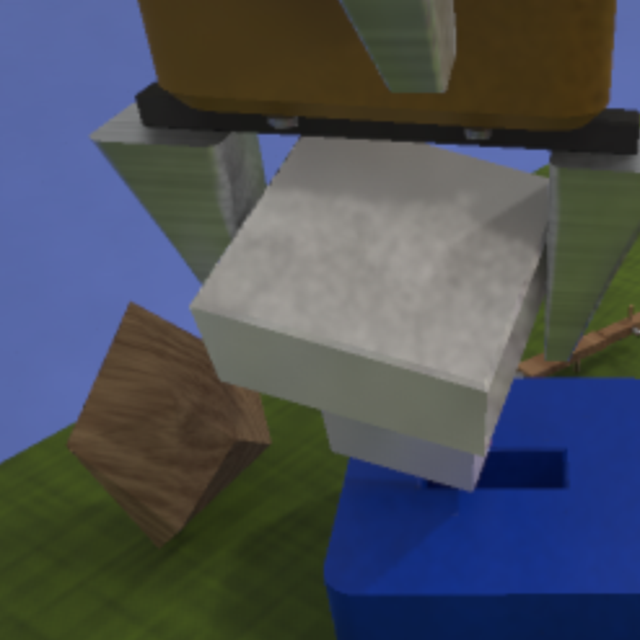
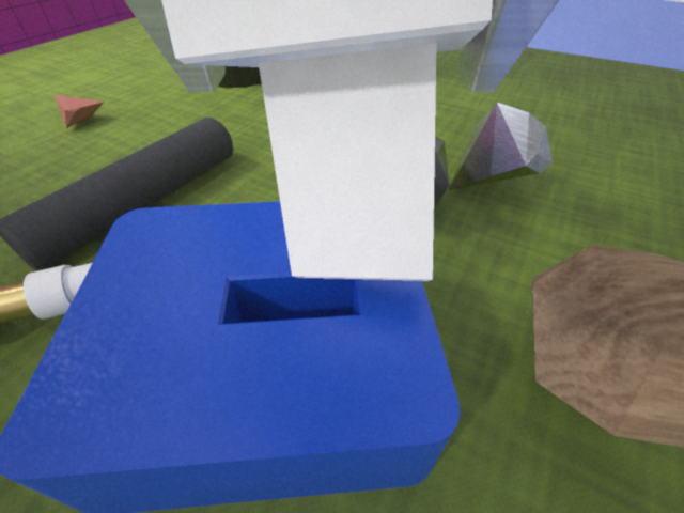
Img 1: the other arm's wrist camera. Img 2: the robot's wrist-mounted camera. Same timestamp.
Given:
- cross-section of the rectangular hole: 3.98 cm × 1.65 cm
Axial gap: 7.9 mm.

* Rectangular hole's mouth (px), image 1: [494, 467]
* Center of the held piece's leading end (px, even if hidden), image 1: [412, 449]
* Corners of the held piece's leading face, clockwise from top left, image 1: [357, 411], [485, 448], [469, 489], [338, 451]
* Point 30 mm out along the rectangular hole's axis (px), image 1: [492, 378]
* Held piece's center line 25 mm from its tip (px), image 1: [407, 398]
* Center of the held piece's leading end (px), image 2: [364, 268]
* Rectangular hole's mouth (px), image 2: [292, 294]
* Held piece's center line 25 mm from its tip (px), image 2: [358, 184]
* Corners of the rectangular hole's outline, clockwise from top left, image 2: [229, 278], [354, 270], [360, 312], [221, 321]
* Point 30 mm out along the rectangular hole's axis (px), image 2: [280, 218]
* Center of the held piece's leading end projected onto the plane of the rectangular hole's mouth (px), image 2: [363, 285]
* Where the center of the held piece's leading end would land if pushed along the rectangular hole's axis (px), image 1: [414, 471]
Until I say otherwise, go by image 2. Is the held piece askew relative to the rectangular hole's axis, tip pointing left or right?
Right
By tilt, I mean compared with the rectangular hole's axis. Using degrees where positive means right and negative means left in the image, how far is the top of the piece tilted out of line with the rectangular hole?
-4°
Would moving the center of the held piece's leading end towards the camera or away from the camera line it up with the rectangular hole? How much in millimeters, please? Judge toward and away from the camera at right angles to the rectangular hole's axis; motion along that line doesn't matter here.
2 mm towards
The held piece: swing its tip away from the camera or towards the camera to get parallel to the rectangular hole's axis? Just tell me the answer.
Away
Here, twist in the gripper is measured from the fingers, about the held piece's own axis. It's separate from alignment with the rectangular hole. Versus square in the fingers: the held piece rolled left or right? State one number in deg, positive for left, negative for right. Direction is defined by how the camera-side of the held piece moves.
12
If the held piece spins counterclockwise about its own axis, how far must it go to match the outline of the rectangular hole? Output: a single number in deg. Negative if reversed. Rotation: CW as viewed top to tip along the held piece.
16
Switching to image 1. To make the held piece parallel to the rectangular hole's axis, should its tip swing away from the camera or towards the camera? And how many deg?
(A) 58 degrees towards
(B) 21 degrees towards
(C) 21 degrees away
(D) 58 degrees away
B
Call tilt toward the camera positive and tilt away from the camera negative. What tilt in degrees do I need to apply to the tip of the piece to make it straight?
+21°
